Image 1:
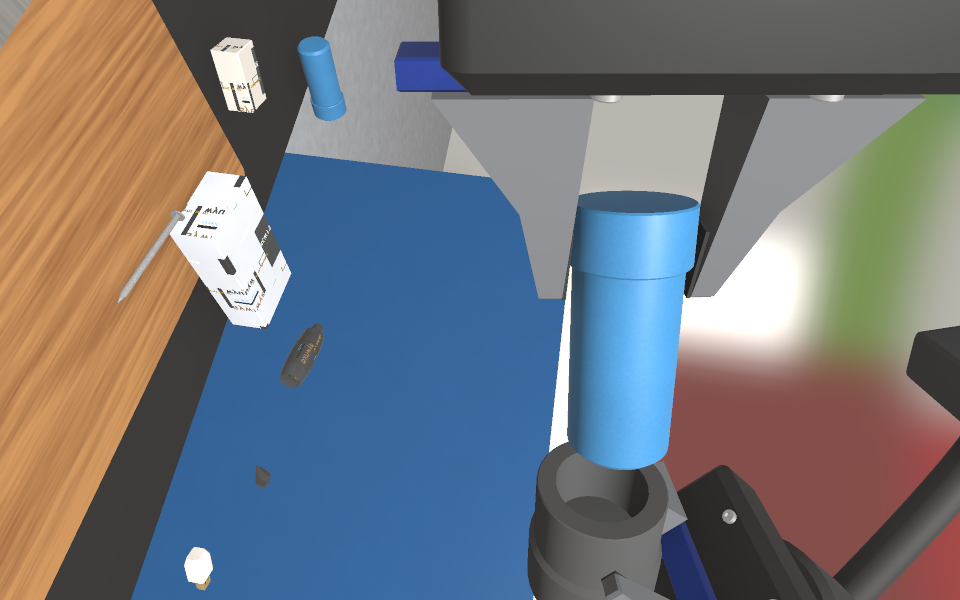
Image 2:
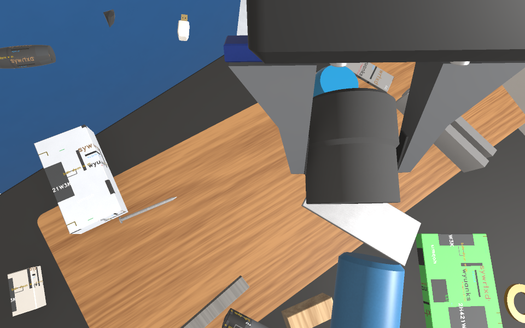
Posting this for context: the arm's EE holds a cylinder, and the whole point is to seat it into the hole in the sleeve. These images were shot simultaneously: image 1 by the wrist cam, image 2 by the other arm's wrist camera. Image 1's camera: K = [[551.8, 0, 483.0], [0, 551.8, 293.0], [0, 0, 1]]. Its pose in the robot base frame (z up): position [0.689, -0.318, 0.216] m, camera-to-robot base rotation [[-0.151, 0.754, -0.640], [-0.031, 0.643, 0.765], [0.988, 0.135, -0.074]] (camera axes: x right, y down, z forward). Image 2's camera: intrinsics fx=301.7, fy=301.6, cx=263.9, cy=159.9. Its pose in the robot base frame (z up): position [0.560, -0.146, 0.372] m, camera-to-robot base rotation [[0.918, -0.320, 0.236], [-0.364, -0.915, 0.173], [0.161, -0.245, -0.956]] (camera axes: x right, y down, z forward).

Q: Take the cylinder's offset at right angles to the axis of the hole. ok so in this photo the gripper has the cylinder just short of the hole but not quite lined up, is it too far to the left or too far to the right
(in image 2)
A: too far to the right
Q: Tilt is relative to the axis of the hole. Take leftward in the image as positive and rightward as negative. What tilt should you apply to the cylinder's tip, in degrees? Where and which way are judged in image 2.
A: 10°
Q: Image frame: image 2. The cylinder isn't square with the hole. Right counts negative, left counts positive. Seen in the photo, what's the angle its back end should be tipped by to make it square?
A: -10°
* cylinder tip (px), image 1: (616,443)
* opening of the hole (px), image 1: (601,483)
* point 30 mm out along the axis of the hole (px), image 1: (612,407)
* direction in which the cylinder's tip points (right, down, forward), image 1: [0.03, 0.94, 0.33]
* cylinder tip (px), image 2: (370,258)
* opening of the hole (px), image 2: (351,203)
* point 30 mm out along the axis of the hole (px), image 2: (355,275)
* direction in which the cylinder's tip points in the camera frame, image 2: [0.16, -0.98, 0.14]
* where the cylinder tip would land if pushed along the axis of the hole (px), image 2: (367,203)
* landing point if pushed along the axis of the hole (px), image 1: (607,502)
